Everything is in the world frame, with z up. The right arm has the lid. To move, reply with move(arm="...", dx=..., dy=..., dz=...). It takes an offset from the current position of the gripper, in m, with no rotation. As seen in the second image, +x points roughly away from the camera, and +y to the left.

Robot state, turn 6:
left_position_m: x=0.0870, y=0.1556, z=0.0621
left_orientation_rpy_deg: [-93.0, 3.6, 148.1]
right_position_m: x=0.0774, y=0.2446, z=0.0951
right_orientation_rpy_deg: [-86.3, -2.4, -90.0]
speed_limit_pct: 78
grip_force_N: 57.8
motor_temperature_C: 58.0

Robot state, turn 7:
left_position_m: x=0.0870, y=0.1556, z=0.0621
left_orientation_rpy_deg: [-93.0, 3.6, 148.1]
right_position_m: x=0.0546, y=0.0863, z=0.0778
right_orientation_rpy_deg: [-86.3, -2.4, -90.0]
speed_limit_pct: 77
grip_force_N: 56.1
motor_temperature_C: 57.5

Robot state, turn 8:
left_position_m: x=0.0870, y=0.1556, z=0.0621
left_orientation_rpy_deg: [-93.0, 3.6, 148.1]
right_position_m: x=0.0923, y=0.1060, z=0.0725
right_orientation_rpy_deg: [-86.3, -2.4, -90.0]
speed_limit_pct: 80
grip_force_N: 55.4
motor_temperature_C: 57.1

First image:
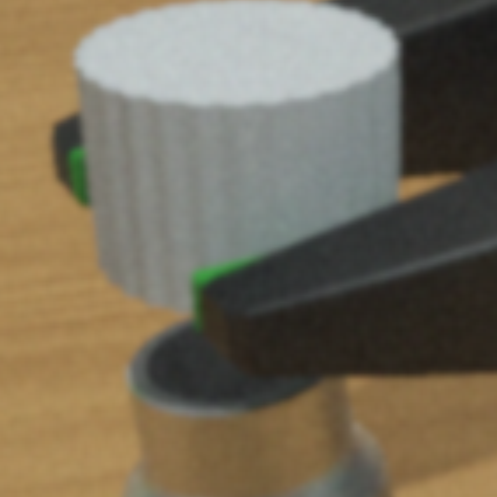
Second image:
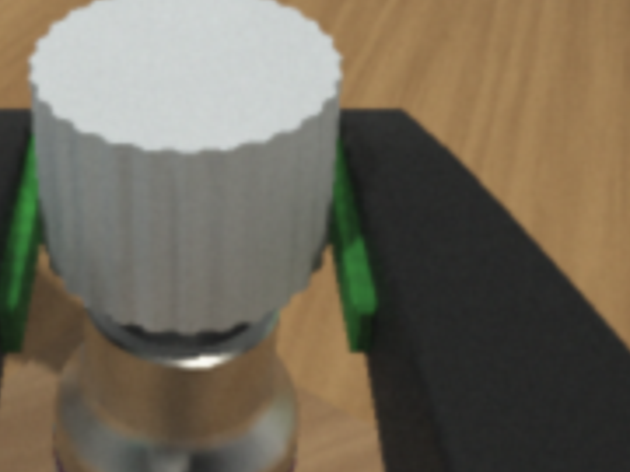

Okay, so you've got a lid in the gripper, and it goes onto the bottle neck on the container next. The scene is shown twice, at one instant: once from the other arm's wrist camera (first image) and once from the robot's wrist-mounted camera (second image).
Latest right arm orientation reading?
[-86.3, -2.4, -90.0]
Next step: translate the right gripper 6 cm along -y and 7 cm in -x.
move(arm="right", dx=-0.0700, dy=-0.0600, dz=0.0000)
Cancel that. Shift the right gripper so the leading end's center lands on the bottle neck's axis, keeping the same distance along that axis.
move(arm="right", dx=0.0032, dy=-0.0001, dz=0.0000)
